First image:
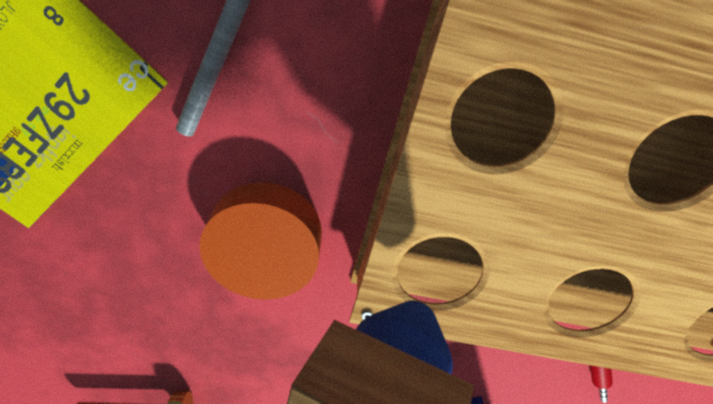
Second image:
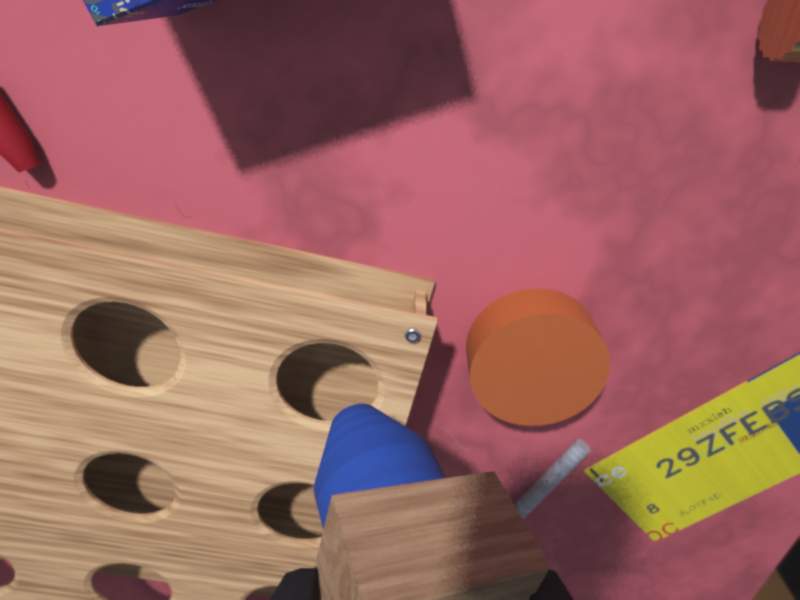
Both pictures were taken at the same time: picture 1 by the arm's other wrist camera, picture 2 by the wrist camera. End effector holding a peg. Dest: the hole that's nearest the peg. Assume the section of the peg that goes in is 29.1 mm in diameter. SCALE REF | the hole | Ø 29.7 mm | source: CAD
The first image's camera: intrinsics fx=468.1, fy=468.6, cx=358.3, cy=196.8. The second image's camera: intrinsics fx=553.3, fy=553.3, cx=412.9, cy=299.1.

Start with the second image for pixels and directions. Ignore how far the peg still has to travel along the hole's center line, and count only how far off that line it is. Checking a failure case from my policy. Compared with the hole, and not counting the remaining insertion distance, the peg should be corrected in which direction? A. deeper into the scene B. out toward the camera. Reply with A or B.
A

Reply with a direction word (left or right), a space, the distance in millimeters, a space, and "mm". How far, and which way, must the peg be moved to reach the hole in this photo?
left 9.2 mm

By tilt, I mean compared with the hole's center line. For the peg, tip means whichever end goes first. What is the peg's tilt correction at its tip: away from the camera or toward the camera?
The tip needs 2° away from the camera.

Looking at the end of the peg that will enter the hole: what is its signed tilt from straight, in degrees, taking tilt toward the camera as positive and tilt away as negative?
2°

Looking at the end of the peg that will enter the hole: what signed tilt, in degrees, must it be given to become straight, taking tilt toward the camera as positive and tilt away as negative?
-2°

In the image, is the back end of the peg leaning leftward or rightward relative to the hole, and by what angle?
Rightward, 21°

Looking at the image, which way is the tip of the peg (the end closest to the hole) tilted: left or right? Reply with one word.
left
